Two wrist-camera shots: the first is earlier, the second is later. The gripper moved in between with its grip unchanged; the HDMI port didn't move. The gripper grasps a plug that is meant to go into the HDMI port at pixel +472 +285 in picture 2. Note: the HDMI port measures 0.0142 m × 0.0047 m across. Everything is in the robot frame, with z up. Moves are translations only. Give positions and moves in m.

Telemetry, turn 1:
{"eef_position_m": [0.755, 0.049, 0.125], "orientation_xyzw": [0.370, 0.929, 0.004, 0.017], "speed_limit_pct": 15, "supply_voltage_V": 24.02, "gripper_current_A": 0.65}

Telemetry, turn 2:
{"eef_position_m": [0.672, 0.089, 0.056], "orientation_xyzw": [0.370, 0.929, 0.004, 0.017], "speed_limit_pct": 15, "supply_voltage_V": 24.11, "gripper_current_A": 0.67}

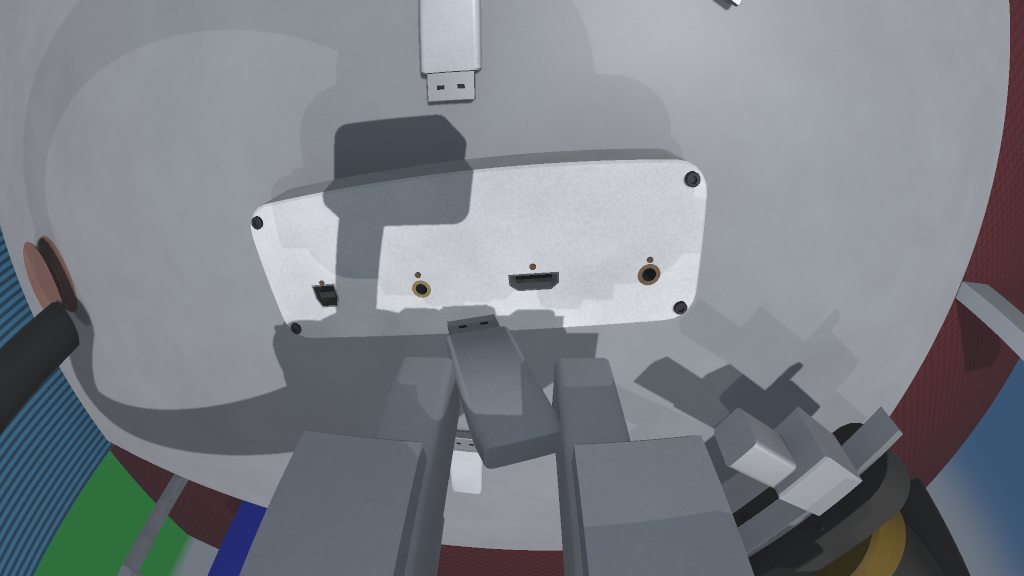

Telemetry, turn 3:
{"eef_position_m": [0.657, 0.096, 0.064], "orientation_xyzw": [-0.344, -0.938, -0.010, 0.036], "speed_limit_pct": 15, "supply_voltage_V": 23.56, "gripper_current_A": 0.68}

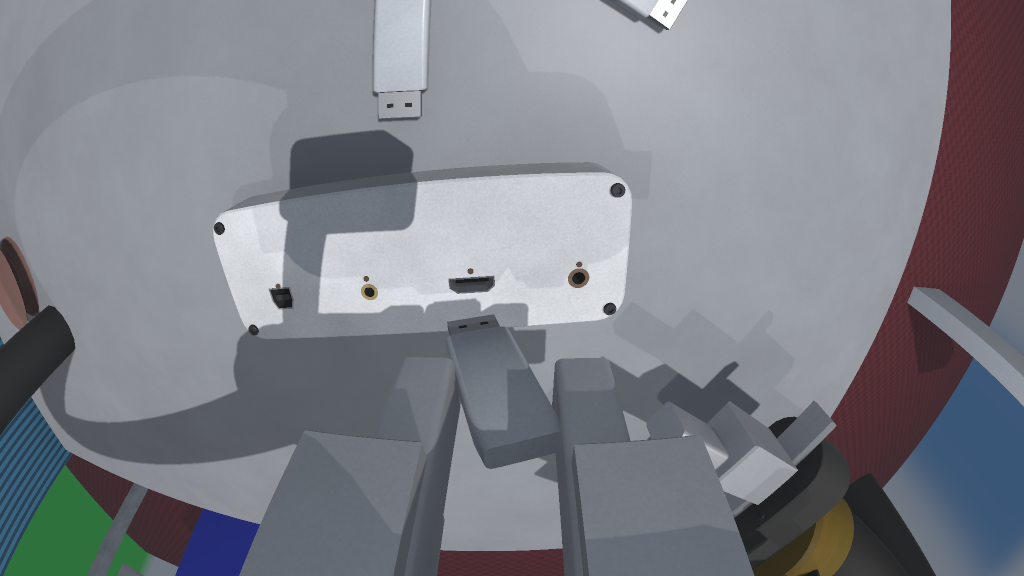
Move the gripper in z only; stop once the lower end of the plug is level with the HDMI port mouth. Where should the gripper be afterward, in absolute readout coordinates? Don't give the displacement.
[0.657, 0.096, 0.045]

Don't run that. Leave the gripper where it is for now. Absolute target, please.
[0.657, 0.096, 0.064]

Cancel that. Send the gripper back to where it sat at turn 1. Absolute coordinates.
[0.755, 0.049, 0.125]
